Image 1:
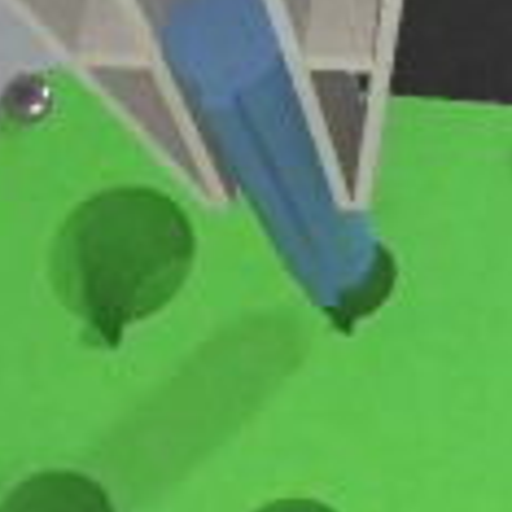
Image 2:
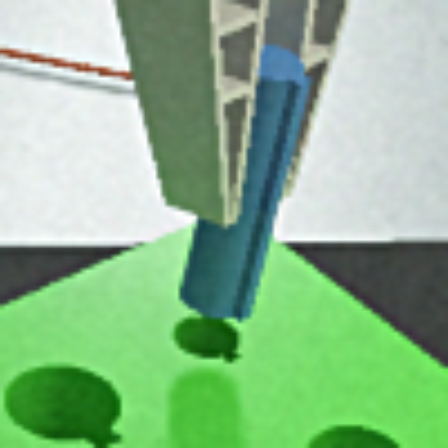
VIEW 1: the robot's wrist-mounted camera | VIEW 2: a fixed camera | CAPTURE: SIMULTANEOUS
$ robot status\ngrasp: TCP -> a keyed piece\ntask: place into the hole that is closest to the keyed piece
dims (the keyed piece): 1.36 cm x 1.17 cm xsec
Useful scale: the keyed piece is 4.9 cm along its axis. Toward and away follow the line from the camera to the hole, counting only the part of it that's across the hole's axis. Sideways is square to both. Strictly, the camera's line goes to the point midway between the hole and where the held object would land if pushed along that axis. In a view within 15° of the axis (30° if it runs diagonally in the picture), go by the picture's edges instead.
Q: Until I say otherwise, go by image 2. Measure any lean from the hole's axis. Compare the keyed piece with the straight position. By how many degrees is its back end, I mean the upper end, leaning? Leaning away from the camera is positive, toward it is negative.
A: +6°
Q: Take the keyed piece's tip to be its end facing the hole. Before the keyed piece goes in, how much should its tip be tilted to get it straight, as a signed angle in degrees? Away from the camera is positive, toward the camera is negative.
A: +6°
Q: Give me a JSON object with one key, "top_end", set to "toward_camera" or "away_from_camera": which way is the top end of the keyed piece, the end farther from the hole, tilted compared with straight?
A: {"top_end": "away_from_camera"}
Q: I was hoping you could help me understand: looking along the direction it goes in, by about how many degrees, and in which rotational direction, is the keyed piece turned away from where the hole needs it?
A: 9° counterclockwise
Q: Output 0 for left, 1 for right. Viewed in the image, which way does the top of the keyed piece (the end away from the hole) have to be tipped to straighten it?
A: 0
